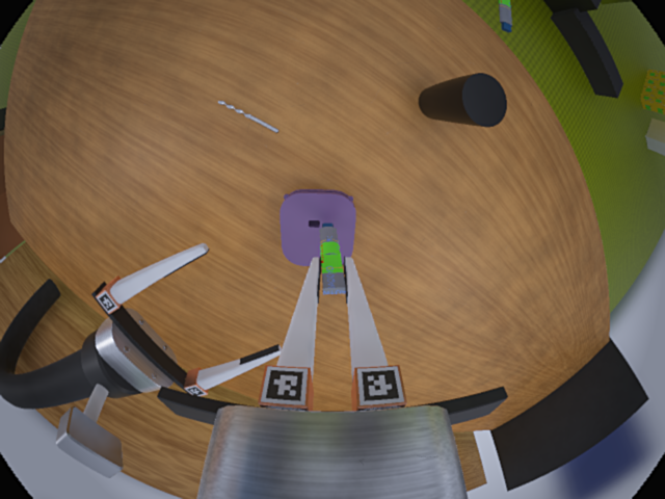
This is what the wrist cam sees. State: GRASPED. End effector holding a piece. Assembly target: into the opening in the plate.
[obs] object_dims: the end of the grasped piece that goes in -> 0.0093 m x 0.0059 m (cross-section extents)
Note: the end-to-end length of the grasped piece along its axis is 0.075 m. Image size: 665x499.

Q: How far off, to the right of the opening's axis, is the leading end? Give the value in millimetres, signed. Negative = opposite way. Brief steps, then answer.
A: Leading end at [327, 226], opening at [314, 224]
Gap along the axis ≈ 7.3 mm
Pushed straight in, it lands at [327, 222]
Its miss has a component of 13.3 px to the right
Scale that way ≈ 1.16 px/mm
Offset = 13.3 / 1.16 = 11.5 mm
Final answer: +11.5
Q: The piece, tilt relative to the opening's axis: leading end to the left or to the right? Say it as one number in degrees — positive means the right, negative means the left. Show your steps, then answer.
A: Leading end at [327, 226]
50 mm back along its center line: [331, 263]
If it were straight, that would be at [326, 258]
The difference has a component of 6.0 px to the right
At about 1.52 px/mm, that's 6.0 / 1.52 = 3.9 mm
Its rear end leans asin(3.9 / 50) = 4° that way, so its leading end points to the left
Final answer: -4
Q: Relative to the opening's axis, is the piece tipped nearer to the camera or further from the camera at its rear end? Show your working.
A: If it were straight, the piece would be seen about 25° from end-on
It's seen about 30° from end-on
Its rear end leans 30 - 25 = 5° further from the camera, so its leading end points nearer to the camera
Final answer: further
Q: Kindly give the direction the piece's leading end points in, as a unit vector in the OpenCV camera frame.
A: [-0.07, -0.58, 0.81]
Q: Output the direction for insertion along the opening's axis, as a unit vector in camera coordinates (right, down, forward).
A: [0.00, -0.51, 0.86]
